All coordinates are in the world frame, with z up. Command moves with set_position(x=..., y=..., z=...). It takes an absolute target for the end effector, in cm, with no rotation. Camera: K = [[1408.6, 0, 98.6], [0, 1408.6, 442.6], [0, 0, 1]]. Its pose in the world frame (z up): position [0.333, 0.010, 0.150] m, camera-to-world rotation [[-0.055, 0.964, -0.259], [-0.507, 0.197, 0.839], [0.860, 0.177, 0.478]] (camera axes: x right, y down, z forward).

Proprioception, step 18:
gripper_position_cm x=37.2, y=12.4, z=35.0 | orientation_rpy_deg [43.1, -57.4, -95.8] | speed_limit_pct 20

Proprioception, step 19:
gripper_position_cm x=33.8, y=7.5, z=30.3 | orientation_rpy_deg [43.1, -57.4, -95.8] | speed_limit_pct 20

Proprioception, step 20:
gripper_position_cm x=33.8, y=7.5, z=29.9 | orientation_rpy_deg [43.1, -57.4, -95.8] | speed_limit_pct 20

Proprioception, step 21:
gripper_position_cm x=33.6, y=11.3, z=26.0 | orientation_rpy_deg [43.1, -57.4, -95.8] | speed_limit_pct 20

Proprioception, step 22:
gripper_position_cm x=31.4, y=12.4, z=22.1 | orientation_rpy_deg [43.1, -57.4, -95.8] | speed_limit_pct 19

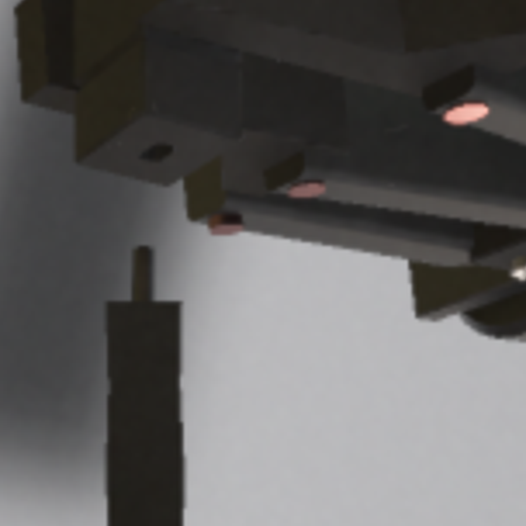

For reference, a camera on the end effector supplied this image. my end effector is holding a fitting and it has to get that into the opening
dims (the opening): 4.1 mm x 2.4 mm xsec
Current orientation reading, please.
[43.1, -57.4, -95.8]

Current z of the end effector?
22.1

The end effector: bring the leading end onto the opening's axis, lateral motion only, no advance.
set_position(x=31.4, y=12.0, z=22.1)
